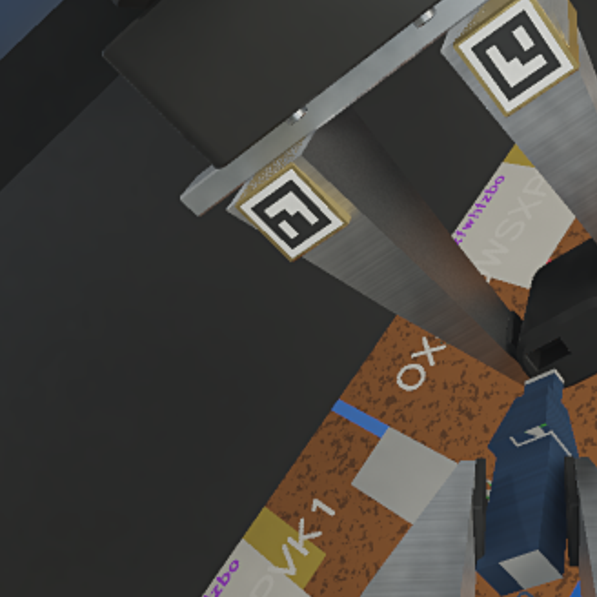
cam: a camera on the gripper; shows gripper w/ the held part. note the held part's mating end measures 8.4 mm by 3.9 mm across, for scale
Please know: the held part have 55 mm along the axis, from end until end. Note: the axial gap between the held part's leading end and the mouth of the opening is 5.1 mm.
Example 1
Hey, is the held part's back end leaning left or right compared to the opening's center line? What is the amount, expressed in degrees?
1° right

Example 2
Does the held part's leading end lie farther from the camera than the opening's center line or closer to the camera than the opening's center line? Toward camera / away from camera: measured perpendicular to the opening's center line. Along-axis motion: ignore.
Farther

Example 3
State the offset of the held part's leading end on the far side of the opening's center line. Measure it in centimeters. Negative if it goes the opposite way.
0.38

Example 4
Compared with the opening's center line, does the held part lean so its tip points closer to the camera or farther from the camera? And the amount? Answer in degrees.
5° closer

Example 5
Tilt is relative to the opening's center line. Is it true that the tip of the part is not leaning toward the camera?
No

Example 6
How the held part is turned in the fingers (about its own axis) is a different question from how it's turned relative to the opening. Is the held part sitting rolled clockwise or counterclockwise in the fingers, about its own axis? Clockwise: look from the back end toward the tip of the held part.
Counterclockwise

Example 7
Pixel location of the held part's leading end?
(544, 380)

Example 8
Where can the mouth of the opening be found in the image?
(548, 355)

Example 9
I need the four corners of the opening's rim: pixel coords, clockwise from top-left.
(526, 356), (558, 338), (570, 354), (538, 371)

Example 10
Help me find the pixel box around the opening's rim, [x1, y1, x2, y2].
[526, 338, 570, 371]

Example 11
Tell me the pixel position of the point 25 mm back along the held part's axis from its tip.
(534, 454)

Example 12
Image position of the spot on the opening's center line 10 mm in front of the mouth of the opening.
(544, 378)

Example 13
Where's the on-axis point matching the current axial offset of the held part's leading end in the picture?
(546, 366)

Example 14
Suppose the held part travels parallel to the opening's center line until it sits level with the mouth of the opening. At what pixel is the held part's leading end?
(546, 368)
